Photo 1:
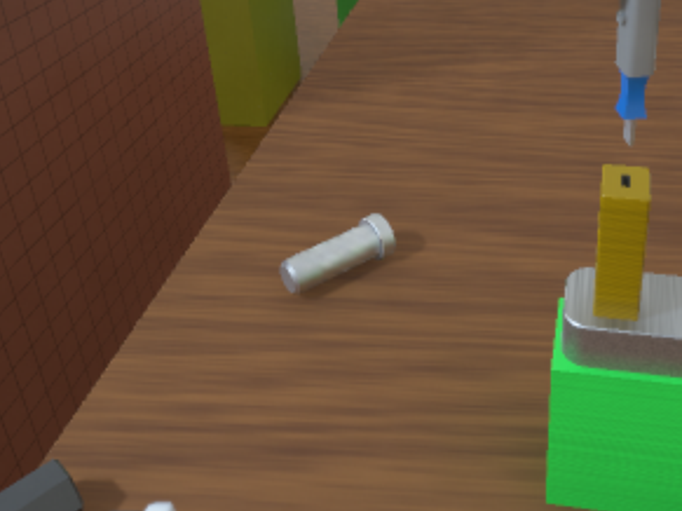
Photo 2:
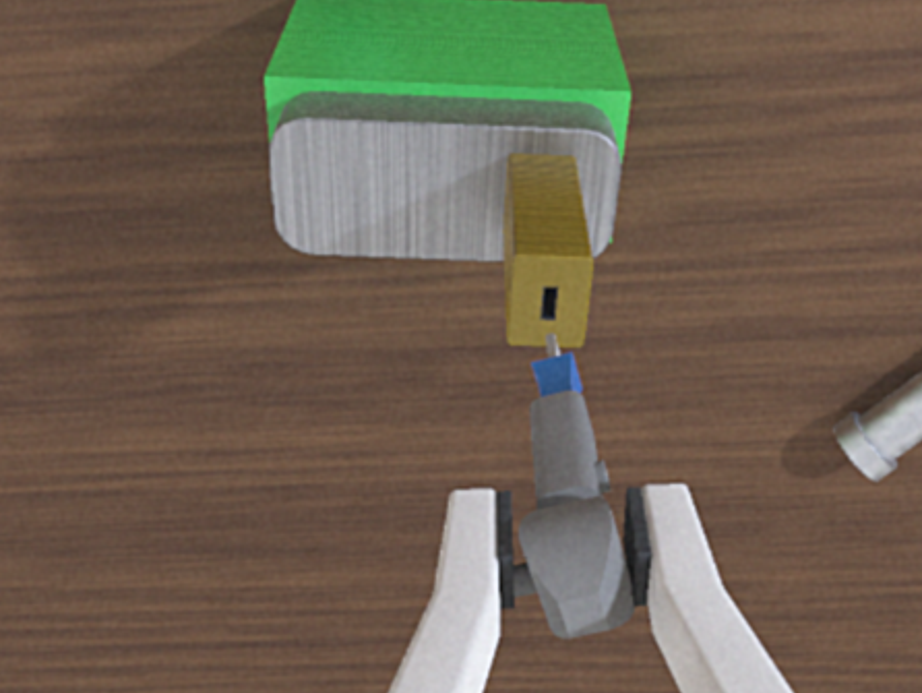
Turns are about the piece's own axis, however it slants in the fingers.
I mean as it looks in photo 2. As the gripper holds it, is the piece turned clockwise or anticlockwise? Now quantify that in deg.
14° anticlockwise
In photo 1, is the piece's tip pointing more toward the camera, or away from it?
Away
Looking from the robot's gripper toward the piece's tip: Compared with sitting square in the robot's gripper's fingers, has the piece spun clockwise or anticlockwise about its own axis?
Anticlockwise
